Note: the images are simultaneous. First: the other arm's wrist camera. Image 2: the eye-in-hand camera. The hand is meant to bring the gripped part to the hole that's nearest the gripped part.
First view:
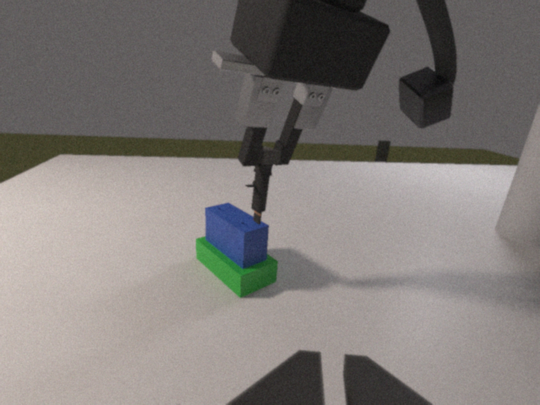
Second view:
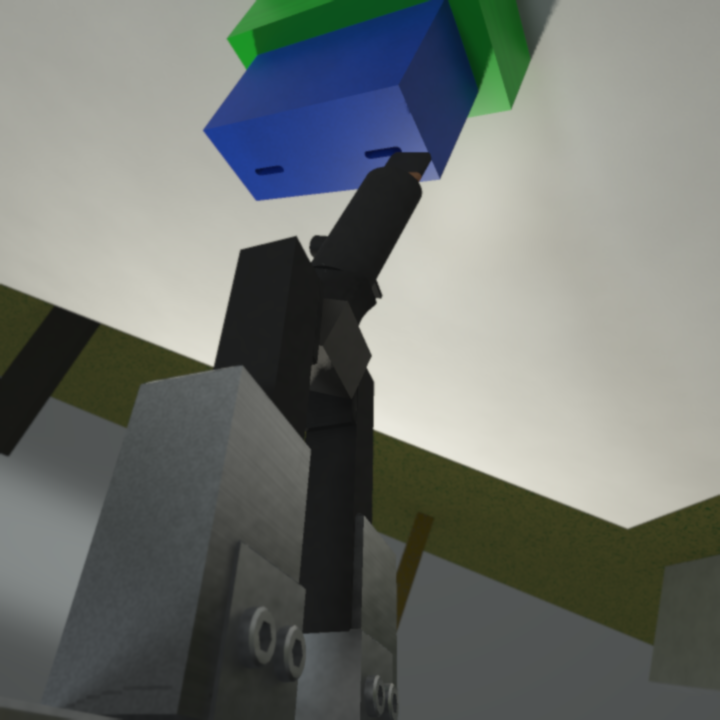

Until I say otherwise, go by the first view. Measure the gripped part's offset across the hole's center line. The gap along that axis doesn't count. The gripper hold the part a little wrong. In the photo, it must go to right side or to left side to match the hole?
Left side
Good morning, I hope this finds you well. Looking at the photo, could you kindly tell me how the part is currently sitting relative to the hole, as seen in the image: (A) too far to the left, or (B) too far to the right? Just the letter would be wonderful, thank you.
B
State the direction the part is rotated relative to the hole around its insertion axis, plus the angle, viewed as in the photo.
clockwise, 7.8°
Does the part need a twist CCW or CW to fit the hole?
It needs a 7.8° twist CCW.
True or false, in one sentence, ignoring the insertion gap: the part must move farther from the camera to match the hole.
True, it must move farther from the camera.
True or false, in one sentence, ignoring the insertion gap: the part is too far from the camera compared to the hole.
False, it is not too far from the camera.
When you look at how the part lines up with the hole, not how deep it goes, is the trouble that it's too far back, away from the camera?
No
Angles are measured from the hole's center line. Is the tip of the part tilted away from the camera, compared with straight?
No
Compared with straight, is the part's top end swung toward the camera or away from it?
The top end is swung away from the camera.
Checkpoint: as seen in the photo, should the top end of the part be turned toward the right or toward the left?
left
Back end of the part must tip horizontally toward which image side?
Left
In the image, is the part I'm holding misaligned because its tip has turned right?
No
